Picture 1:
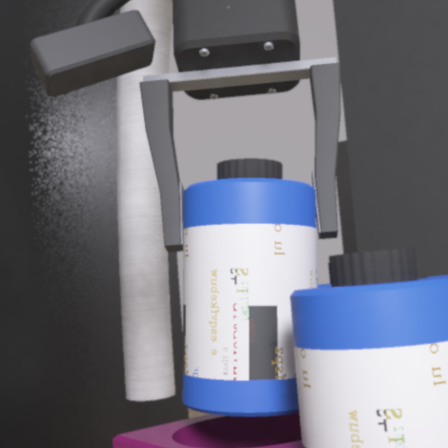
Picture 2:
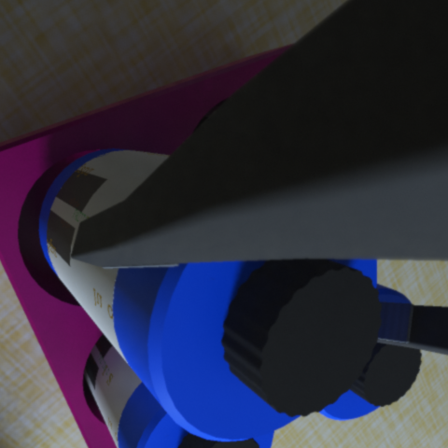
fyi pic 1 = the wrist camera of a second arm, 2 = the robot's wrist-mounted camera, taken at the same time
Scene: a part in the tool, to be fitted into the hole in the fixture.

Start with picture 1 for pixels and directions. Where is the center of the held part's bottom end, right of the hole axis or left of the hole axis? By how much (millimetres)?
right, 0.4 mm

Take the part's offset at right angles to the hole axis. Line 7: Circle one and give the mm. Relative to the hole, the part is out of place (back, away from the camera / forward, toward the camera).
Back, away from the camera, 6.3 mm

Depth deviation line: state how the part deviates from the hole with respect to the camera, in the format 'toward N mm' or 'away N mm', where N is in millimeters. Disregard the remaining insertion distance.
away 6.3 mm

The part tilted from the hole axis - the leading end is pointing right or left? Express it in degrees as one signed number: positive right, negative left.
-4

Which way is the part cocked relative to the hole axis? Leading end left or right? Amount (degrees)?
left, 4°
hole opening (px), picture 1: (252, 428)
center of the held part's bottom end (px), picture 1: (250, 404)
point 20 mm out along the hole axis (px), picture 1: (248, 385)
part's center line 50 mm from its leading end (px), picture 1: (250, 299)
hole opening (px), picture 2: (100, 232)
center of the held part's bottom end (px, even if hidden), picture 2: (111, 223)
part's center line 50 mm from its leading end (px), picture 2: (164, 254)
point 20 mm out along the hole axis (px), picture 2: (112, 241)
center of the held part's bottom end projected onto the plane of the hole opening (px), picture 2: (105, 219)
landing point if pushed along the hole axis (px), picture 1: (252, 425)
